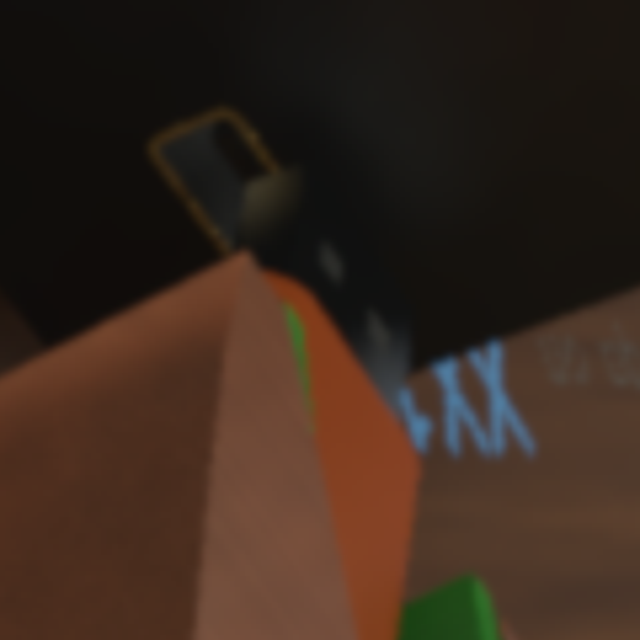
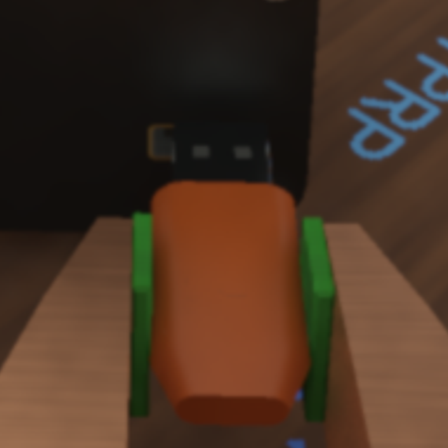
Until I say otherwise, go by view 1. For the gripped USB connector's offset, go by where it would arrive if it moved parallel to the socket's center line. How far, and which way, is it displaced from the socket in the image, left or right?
5 mm right
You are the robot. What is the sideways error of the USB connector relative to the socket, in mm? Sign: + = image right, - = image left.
+5 mm
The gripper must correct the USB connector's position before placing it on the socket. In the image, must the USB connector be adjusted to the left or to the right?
To the left
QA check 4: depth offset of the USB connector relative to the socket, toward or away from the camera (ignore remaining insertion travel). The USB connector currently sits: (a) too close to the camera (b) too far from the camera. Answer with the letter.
a
